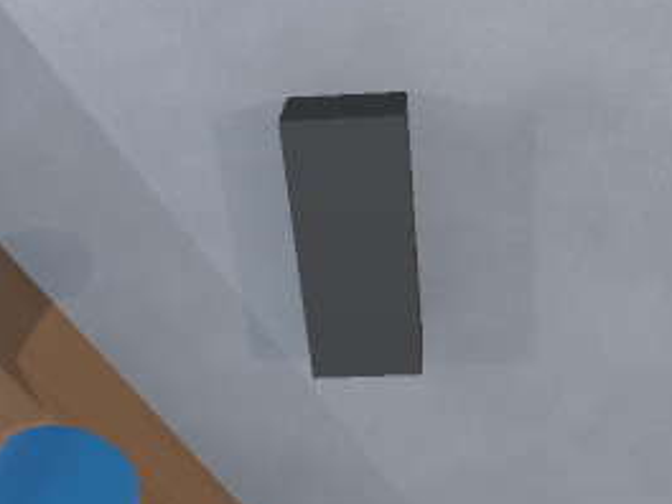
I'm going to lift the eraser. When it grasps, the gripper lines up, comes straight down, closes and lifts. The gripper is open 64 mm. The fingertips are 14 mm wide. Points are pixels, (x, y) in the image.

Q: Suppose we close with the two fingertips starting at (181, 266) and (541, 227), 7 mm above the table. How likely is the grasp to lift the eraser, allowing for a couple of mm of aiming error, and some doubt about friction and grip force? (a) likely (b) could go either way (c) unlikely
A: b
